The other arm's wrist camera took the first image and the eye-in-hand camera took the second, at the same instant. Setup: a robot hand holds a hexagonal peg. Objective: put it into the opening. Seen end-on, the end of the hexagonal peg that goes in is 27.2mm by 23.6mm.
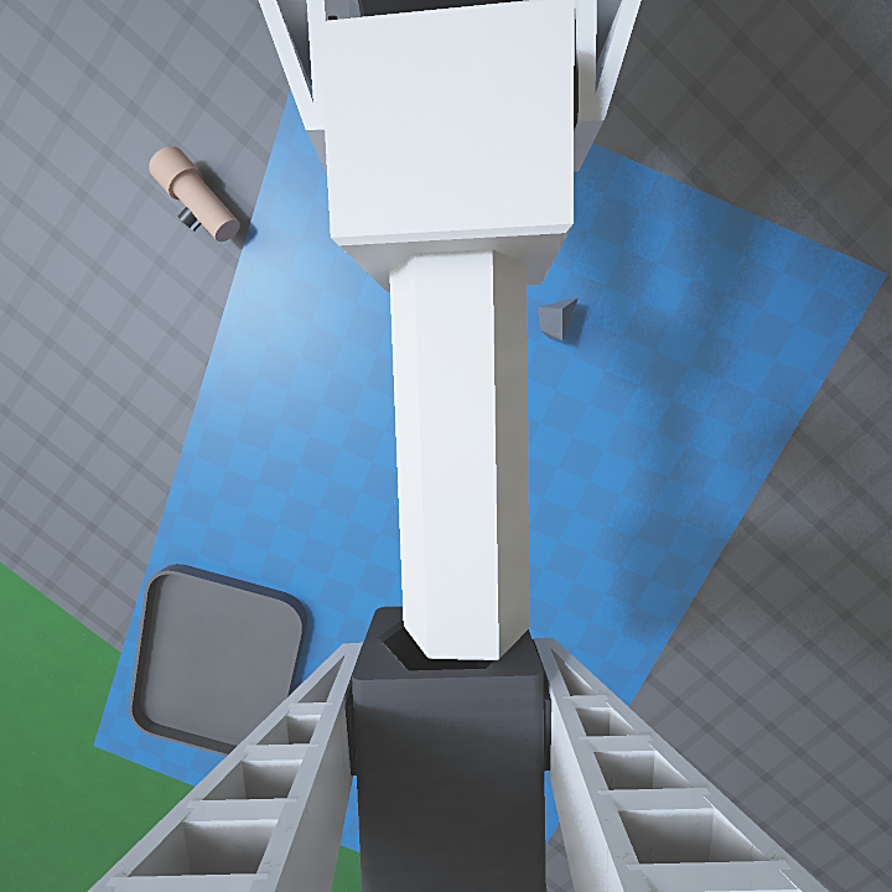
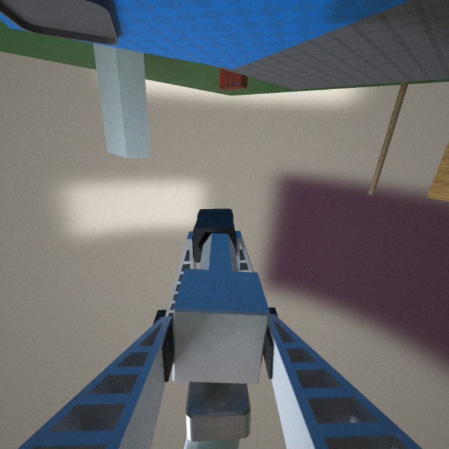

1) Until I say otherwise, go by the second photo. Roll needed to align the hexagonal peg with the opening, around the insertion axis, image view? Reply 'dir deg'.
ccw 5
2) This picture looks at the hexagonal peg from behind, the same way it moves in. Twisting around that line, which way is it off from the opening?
Clockwise.
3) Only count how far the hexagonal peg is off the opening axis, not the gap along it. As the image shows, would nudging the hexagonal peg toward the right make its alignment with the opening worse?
Yes
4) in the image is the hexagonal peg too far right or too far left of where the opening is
too far right
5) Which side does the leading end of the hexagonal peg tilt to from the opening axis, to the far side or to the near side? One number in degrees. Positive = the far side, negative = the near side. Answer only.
-2
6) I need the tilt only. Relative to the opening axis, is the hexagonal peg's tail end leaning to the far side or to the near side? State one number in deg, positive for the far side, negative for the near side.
2
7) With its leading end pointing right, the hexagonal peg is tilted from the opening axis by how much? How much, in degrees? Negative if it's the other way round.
0
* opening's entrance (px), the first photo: [447, 635]
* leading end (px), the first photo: [466, 629]
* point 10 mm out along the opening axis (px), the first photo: [446, 590]
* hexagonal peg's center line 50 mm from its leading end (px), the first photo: [460, 397]
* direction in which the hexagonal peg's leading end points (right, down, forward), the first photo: [0.03, 0.99, 0.11]
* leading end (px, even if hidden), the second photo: [219, 246]
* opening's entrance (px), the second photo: [214, 245]
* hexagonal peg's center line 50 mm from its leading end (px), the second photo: [218, 276]
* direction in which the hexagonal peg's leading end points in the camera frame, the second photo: [-0.03, -0.30, 0.95]
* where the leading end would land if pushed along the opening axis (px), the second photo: [219, 245]
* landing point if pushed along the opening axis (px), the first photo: [466, 635]
